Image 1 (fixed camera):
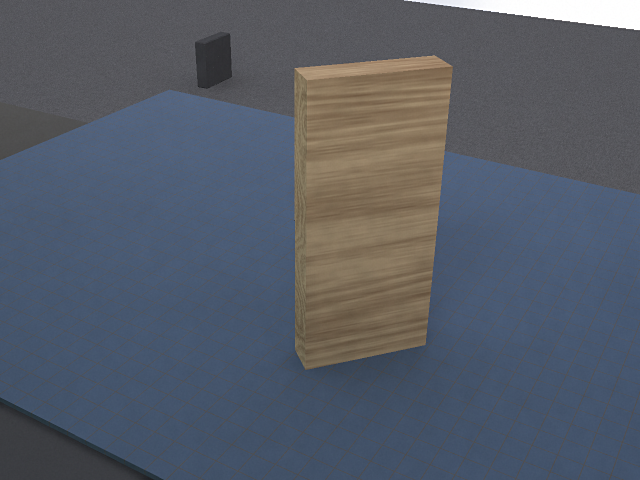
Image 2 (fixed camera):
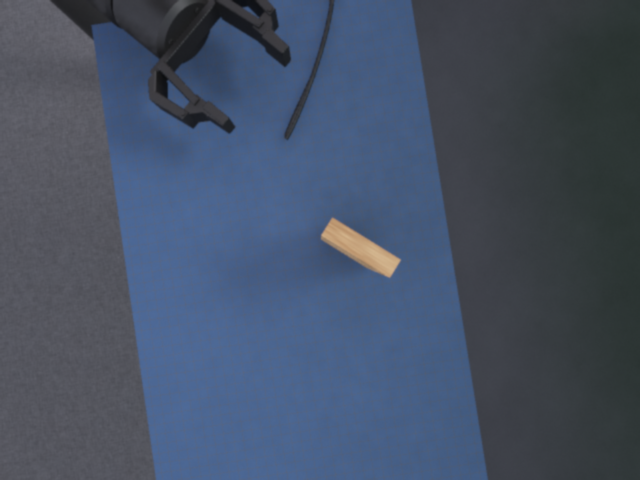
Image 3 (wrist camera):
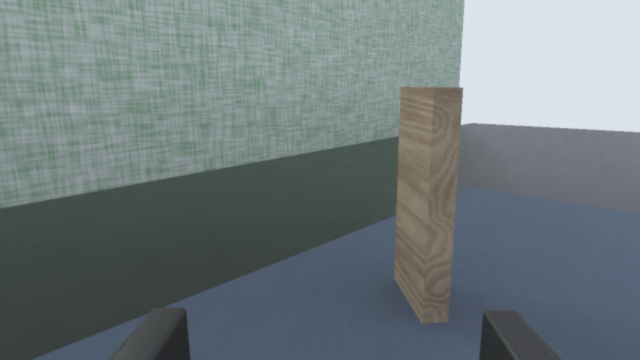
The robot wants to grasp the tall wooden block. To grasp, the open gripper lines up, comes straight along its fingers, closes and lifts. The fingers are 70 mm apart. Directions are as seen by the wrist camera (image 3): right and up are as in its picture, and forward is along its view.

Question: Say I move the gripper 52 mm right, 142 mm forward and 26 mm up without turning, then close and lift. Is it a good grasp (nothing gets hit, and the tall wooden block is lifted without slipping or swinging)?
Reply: Yes.

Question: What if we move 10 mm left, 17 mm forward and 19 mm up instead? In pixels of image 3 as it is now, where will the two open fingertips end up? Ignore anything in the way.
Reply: (174, 265) and (420, 267)

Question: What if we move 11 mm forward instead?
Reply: (202, 340) and (463, 343)

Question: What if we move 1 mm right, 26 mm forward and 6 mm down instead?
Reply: (220, 339) and (450, 341)

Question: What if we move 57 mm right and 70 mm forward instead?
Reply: (381, 285) and (555, 286)

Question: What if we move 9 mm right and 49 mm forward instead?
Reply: (257, 299) and (452, 300)

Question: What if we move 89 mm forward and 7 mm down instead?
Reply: (250, 289) and (404, 290)
